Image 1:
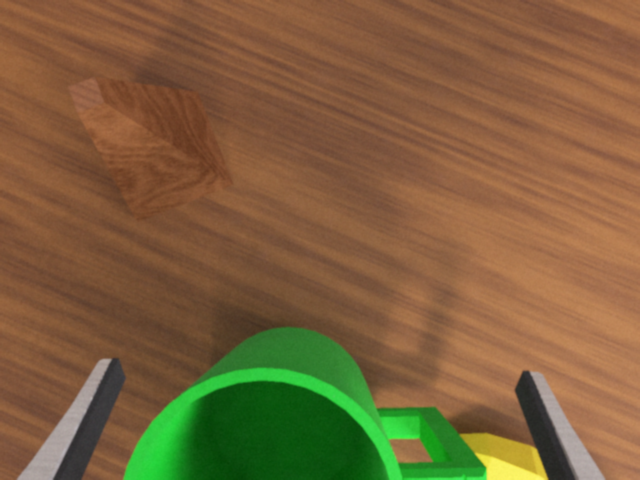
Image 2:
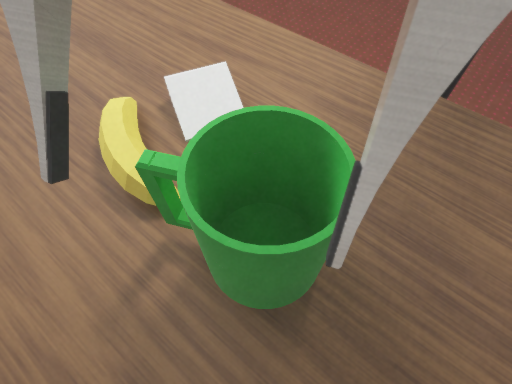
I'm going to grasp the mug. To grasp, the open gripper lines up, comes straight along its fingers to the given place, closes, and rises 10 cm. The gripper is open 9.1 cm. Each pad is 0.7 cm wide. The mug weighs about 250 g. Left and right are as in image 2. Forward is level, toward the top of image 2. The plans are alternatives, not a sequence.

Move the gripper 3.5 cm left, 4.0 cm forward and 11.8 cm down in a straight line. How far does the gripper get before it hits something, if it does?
About 3.0 cm

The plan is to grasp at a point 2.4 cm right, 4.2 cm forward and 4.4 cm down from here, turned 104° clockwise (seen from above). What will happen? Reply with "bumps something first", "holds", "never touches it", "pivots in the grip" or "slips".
holds

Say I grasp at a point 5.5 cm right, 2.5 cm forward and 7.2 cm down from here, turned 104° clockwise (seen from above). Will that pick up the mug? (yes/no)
no
